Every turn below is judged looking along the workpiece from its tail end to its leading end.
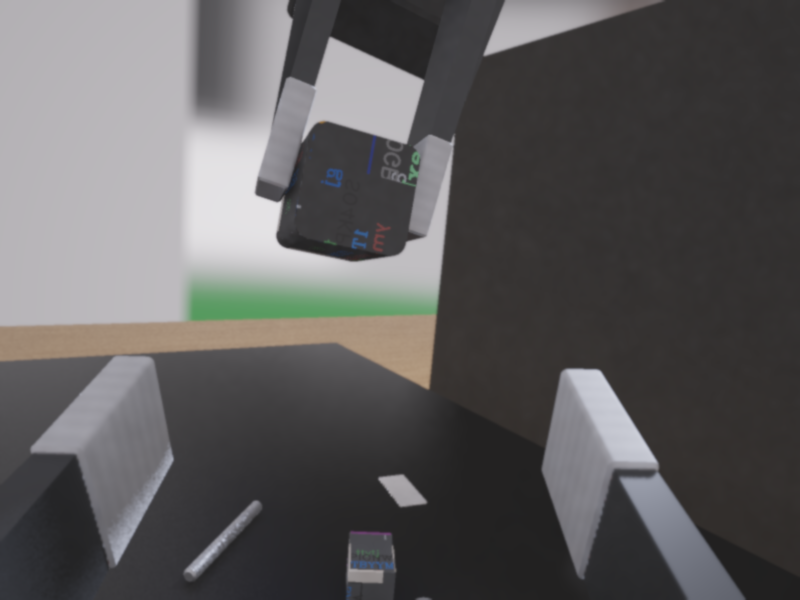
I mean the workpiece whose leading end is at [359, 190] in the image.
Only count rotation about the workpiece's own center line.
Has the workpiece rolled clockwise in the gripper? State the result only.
yes
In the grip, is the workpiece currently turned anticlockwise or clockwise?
clockwise
